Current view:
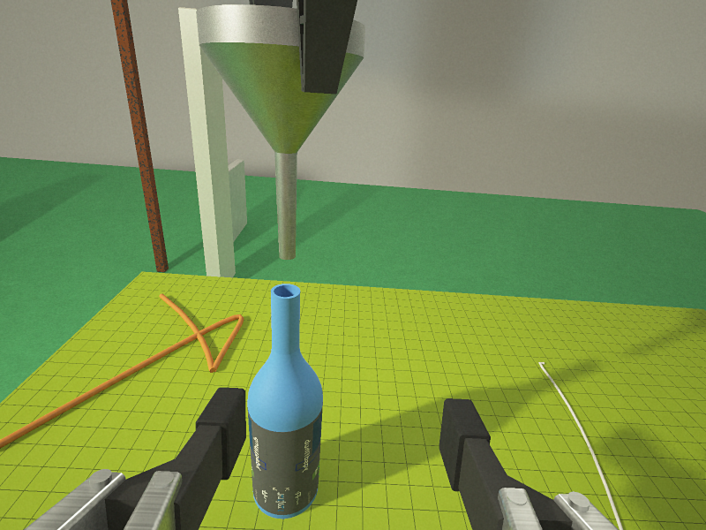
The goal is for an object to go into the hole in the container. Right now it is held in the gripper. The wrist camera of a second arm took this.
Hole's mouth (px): (285, 291)
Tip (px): (287, 256)
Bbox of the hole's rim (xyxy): [273, 285, 297, 297]
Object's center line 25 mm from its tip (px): (286, 205)
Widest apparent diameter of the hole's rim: 24 px
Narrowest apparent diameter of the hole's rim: 12 px
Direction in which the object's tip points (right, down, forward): [-0.06, 0.91, 0.41]
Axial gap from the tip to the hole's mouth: 21.2 mm
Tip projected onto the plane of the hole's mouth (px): (287, 295)
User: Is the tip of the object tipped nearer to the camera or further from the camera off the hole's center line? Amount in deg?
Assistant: 2° nearer
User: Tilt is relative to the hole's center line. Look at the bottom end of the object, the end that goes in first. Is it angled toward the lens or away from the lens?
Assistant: toward
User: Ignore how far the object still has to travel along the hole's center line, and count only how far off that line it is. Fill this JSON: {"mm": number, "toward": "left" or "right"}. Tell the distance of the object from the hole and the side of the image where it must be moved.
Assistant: {"mm": 0.9, "toward": "left"}
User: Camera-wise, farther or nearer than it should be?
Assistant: Nearer
